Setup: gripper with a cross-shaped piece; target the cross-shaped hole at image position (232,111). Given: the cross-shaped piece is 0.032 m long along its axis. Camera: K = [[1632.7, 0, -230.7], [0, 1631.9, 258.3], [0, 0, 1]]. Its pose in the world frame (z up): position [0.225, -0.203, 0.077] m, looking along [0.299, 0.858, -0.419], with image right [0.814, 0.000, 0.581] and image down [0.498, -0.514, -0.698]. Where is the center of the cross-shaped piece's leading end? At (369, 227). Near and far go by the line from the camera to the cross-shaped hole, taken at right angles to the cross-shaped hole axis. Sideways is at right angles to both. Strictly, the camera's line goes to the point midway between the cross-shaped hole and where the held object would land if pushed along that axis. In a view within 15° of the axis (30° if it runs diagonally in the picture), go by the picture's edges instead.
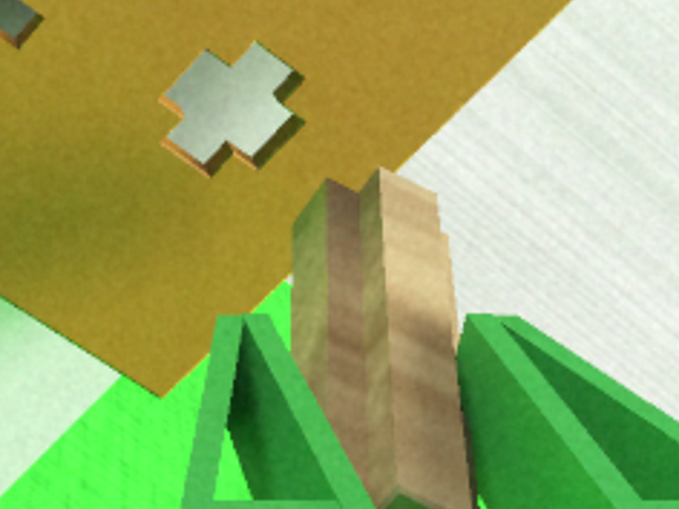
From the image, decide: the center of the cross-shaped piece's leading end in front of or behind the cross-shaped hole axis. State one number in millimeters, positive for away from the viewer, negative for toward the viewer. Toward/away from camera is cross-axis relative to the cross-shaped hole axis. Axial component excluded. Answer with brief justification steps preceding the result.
Tip at (369, 227), cross-shaped hole at (232, 111)
Gap along the axis ≈ 6.9 mm
Pushed straight in, it lands at (339, 179)
Its miss has a component of 111.3 px away from the viewer
Scale that way ≈ 12.08 px/mm
Offset = 111.3 / 12.08 = 9.2 mm
So: 9.2
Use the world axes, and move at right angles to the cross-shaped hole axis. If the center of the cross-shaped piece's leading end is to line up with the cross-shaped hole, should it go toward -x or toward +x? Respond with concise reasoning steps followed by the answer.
Move to the right ≈ -3.8 mm, along [0.34, 0.00, 0.94]
Move away from the viewer ≈ -9.2 mm, along [0.94, 0.00, -0.34]
x: -3.8 × 0.34 + -9.2 × 0.94 = -9.9 mm
So: -x
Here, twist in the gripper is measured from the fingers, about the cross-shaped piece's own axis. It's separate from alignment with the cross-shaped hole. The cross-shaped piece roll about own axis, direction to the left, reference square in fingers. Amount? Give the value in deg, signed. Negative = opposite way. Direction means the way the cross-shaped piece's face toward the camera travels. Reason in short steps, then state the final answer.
Across its tip, its midline runs from (309, 198) to (429, 255)
Square in the fingers, that would run from (300, 217) to (439, 236)
So it's rolled about 21° to the right
So: -21
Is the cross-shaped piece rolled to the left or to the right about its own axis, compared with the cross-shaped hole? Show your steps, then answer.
Across its tip, its midline runs from (309, 198) to (429, 255)
Matched to the cross-shaped hole, that would run from (320, 187) to (417, 266)
So it's rolled about 14° to the left
So: left
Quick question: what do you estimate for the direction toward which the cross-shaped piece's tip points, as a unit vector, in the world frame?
[0.18, 0.96, 0.21]
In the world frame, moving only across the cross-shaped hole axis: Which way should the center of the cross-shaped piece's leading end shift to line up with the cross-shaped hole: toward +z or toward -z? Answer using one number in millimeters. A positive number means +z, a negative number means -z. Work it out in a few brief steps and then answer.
Move to the right ≈ -3.8 mm, along [0.34, 0.00, 0.94]
Move away from the viewer ≈ -9.2 mm, along [0.94, 0.00, -0.34]
z: -3.8 × 0.94 + -9.2 × -0.34 = -0.4 mm
So: -0.4
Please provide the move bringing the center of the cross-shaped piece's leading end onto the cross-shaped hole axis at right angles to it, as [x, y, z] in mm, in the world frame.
[-10.0, 0.0, -0.5]
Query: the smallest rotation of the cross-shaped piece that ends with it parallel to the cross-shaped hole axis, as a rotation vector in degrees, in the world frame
[-12, 0, 10]
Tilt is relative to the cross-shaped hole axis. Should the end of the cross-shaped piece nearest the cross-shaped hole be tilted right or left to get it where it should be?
left
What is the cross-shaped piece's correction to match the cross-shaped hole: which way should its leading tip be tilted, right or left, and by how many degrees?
Left, 15 degrees
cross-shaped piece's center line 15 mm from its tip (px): (375, 359)
